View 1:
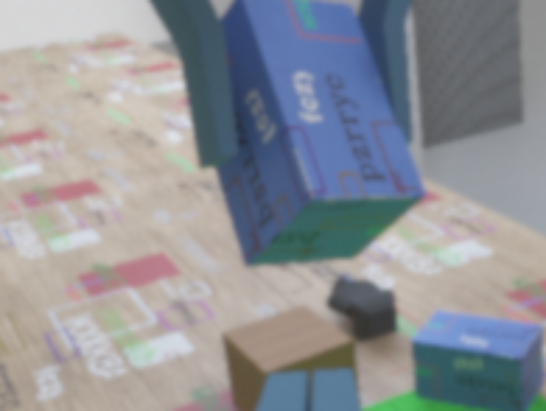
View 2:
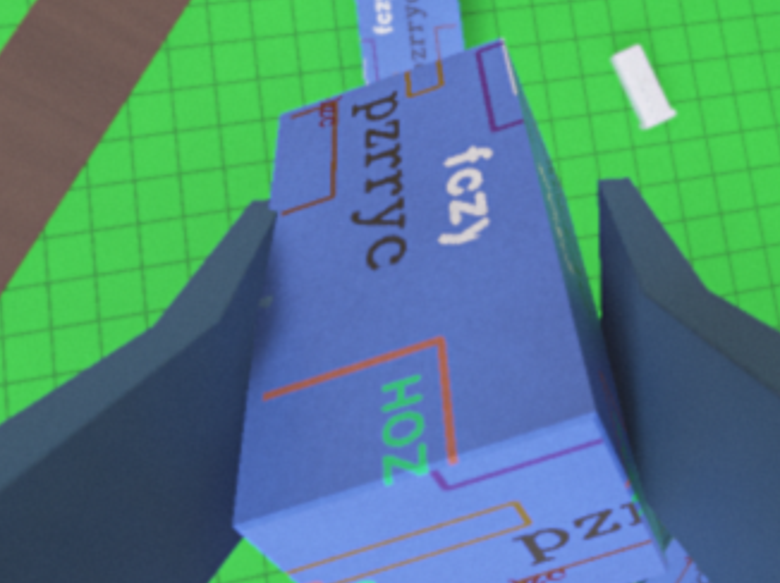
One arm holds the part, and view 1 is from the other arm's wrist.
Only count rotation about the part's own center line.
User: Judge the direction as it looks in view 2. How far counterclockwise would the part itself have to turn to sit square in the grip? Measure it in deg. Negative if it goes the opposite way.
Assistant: -16.2

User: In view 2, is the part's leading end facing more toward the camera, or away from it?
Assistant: Away

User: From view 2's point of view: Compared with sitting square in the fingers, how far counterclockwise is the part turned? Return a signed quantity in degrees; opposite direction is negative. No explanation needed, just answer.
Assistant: 16.2
